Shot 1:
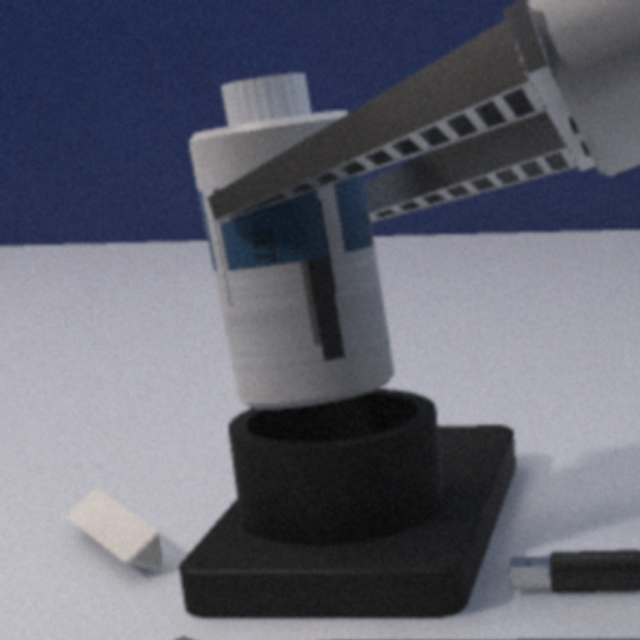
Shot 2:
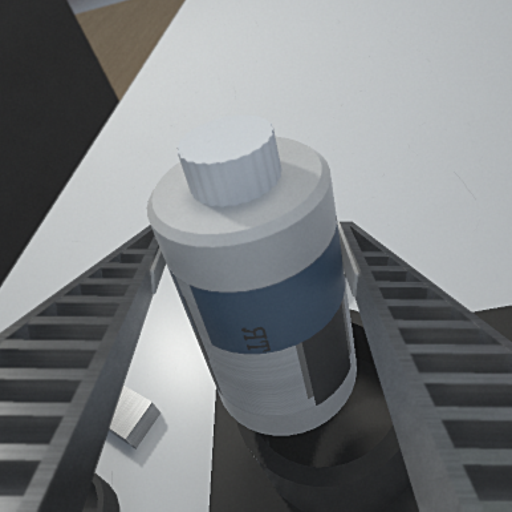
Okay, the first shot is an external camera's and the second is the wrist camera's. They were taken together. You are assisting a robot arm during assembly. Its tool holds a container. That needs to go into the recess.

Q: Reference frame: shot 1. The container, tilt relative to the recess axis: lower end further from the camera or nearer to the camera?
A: Nearer
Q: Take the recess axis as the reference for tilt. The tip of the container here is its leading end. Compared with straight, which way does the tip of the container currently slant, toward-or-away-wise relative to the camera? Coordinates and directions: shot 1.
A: Toward the camera
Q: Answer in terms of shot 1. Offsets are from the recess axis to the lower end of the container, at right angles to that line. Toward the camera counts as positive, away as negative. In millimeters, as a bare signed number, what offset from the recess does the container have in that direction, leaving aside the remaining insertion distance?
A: 9.6
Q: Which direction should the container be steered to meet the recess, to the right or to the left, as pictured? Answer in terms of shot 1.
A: It should be steered to the right.
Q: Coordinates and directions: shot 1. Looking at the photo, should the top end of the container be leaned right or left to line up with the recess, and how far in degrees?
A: Right, 4°
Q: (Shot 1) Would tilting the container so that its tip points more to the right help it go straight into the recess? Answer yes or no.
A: no
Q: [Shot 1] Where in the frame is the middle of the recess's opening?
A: [332, 416]
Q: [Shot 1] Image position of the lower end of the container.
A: [318, 391]
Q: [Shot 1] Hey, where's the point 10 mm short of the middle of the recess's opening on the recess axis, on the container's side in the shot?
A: [329, 385]
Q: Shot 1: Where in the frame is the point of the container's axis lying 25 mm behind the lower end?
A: [303, 310]
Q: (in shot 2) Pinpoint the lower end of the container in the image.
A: [286, 370]
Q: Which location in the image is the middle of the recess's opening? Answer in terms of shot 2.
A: [321, 384]
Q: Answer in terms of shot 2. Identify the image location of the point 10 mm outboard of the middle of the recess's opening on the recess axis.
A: [316, 369]
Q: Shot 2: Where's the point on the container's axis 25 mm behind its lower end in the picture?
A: [273, 321]
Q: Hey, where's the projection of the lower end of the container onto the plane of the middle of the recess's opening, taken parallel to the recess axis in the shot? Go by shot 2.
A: [293, 386]
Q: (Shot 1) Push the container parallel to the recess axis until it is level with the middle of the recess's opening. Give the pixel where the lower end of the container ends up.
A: [321, 425]
